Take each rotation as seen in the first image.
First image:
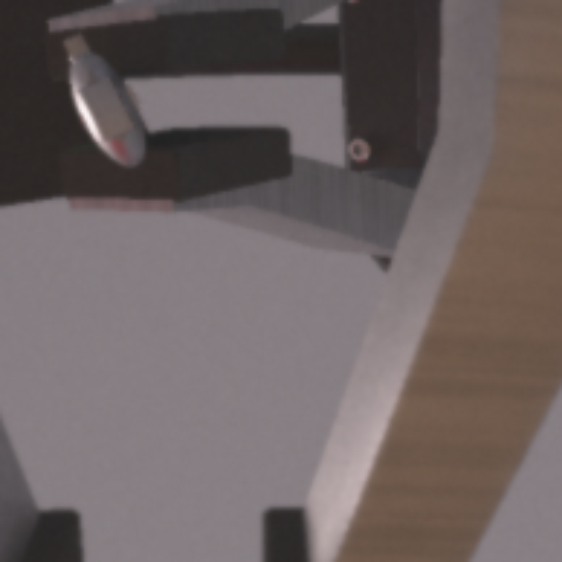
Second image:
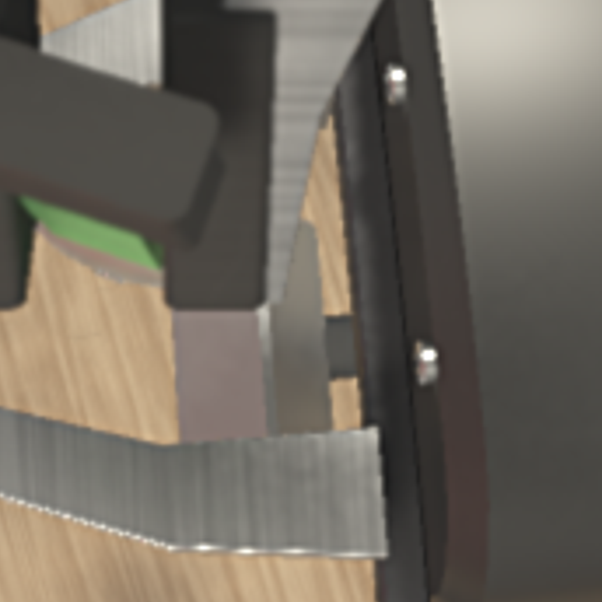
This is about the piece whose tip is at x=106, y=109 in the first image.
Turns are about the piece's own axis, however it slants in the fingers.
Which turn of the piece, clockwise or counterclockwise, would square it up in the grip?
clockwise
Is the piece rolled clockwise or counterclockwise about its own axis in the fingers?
counterclockwise
